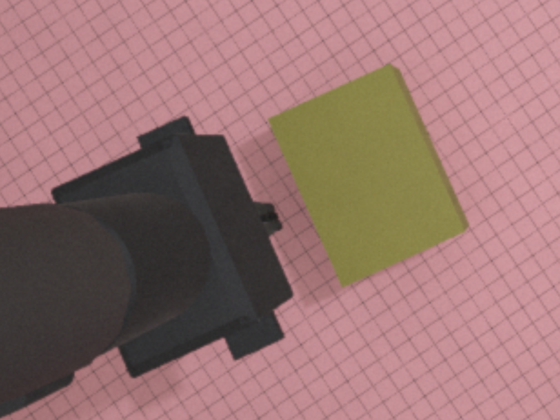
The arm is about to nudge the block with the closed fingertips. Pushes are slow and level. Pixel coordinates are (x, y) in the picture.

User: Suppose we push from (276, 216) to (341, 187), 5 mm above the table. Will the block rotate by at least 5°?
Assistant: No
